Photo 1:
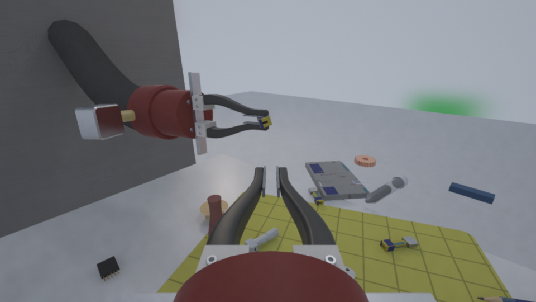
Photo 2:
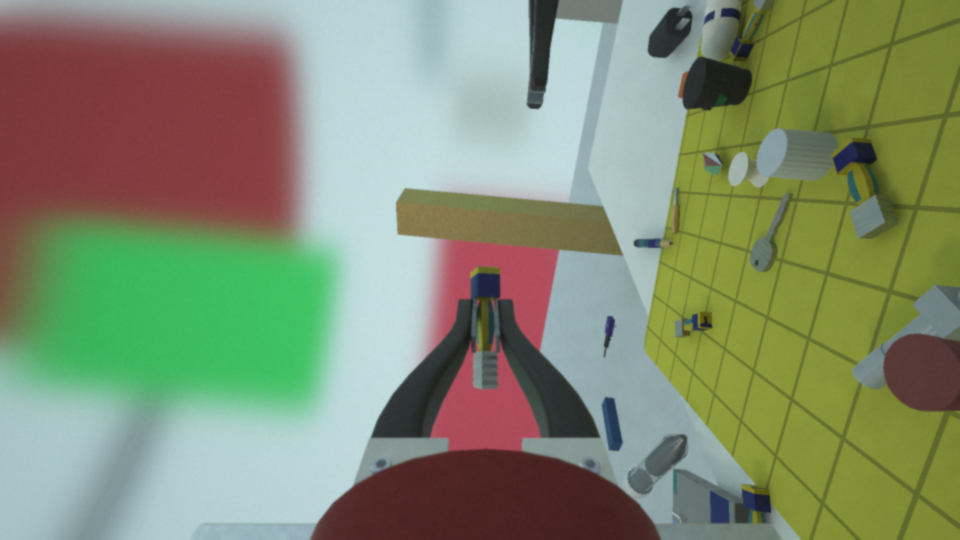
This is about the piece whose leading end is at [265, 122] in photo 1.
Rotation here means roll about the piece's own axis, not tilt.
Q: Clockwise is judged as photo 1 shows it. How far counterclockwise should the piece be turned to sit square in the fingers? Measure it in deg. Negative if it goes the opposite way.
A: -15.7
